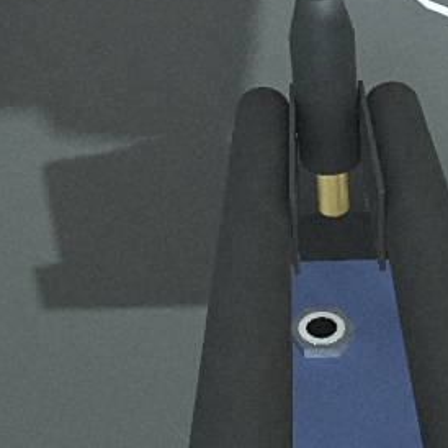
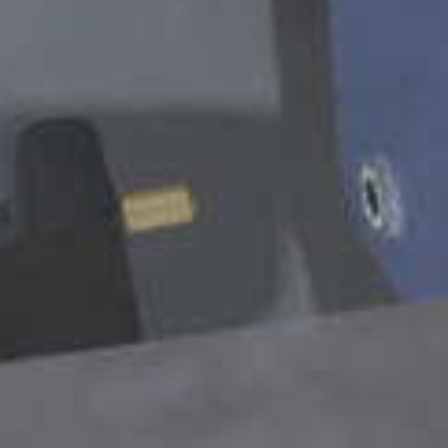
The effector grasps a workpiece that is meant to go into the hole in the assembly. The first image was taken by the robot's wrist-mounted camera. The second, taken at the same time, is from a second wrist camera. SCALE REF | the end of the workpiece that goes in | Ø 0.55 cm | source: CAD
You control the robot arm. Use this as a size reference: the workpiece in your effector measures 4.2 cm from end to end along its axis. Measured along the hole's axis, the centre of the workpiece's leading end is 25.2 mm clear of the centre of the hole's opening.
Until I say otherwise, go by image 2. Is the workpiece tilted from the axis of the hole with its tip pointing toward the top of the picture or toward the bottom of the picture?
up
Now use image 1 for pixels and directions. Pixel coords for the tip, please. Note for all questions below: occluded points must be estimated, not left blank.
x=334, y=211
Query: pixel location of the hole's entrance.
x=321, y=327
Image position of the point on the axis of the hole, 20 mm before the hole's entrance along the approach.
x=316, y=241
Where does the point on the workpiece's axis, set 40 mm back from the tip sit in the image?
x=319, y=5
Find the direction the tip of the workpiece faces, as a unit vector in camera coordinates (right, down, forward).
[0.09, 0.92, 0.39]
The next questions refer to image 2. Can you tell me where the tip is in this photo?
x=193, y=200
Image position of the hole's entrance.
x=372, y=197
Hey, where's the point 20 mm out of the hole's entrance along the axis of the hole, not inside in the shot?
x=233, y=220
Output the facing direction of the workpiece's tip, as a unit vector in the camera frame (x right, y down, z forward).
[0.98, -0.20, -0.07]
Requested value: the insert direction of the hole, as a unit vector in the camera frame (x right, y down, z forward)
[0.98, -0.17, -0.07]
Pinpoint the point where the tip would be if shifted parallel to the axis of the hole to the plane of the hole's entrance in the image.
x=367, y=171
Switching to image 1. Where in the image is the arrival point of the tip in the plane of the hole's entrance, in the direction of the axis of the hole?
x=339, y=321
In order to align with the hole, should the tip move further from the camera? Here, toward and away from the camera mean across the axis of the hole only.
no
